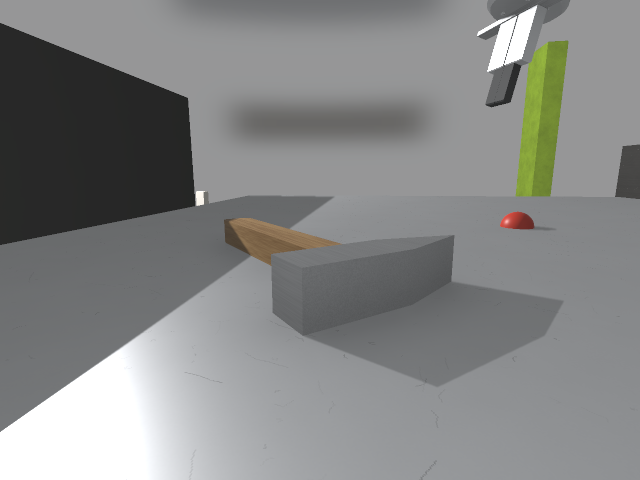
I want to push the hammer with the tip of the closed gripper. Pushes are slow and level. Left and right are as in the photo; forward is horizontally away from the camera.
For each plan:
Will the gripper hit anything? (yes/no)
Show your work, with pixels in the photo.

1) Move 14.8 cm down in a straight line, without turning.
Path of the gripper's tip: [497, 104] to [485, 240]
Height above the table: 14.2 cm to -0.6 cm
After 14.2 cm, a finger hits the table at [489, 235].
Answer: yes
